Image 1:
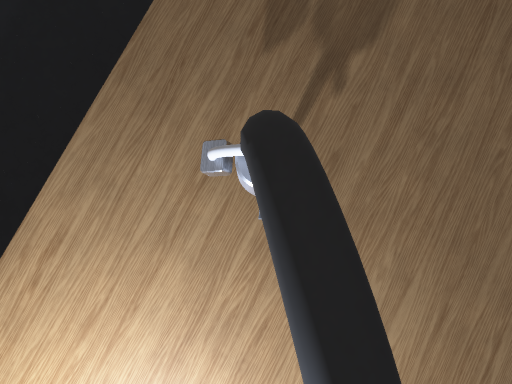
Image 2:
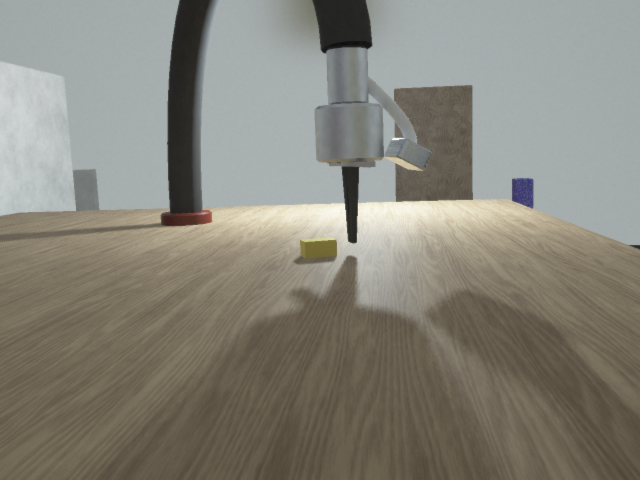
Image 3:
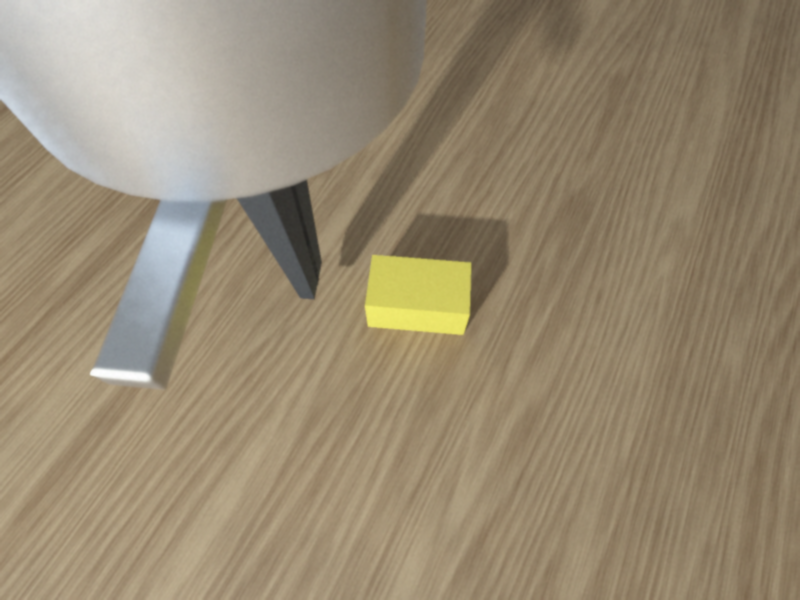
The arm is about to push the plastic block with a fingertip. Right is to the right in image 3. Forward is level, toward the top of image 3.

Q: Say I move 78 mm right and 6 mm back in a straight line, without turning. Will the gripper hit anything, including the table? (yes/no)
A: yes
